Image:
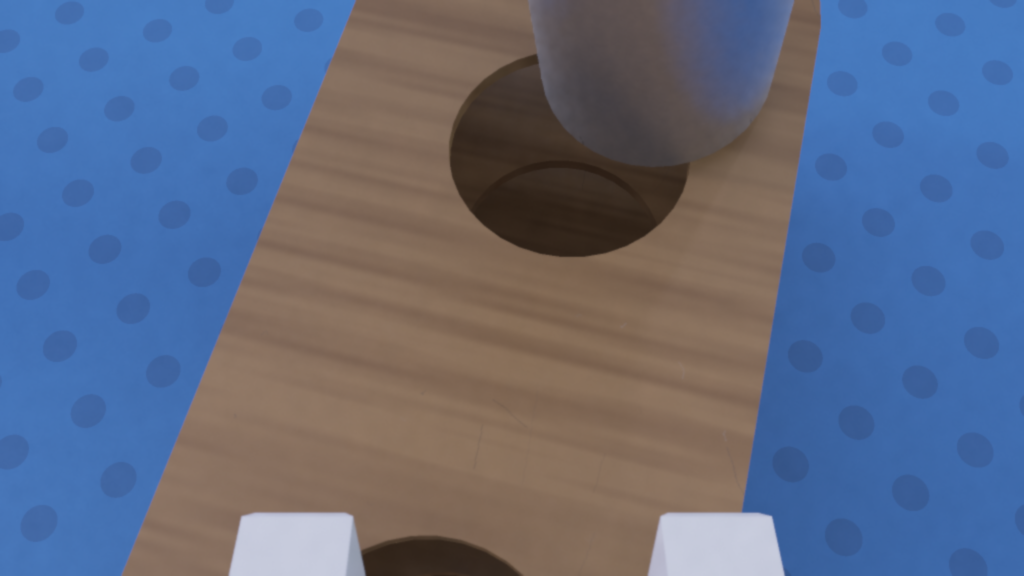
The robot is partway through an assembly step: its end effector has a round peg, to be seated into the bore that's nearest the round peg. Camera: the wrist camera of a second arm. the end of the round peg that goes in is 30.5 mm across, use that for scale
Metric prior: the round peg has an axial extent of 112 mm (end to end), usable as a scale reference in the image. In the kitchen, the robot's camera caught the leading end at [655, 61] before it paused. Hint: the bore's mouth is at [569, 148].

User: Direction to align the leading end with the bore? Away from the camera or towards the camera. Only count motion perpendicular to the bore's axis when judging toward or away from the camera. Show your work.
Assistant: Leading end at [655, 61], bore at [569, 148]
Gap along the axis ≈ 2.5 mm
Pushed straight in, it lands at [653, 72]
Its miss has a component of 86.3 px away from the camera
Scale that way ≈ 6.34 px/mm
Offset = 86.3 / 6.34 = 13.6 mm
So: Towards
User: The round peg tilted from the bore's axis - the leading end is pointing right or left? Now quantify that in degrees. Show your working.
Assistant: Leading end at [655, 61]
10 mm back along its center line: [657, 19]
If it were straight, that would be at [665, 10]
The difference has a component of 7.1 px left
At about 8.19 px/mm, that's 7.1 / 8.19 = 0.9 mm
Its top leans asin(0.9 / 10) = 5° that way, so its leading end points right
So: 5° right
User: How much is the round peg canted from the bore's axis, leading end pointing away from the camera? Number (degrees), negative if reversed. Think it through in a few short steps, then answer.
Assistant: Leading end at [655, 61]
10 mm back along its center line: [657, 19]
If it were straight, that would be at [665, 10]
The difference has a component of 8.5 px towards the camera
At about 6.49 px/mm, that's 8.5 / 6.49 = 1.3 mm
Its top leans asin(1.3 / 10) = 7° that way, so its leading end points away from the camera
So: 7
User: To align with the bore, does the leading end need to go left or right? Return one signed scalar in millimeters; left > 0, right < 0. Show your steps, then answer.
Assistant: Leading end at [655, 61], bore at [569, 148]
Gap along the axis ≈ 2.5 mm
Pushed straight in, it lands at [653, 72]
Its miss has a component of 72.1 px right
Scale that way ≈ 7.58 px/mm
Offset = 72.1 / 7.58 = 9.5 mm
So: 9.5
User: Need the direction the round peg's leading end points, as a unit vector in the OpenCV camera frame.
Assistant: [0.12, 0.30, 0.95]
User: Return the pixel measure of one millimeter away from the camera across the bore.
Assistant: 6.6
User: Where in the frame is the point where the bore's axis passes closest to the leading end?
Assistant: [570, 137]
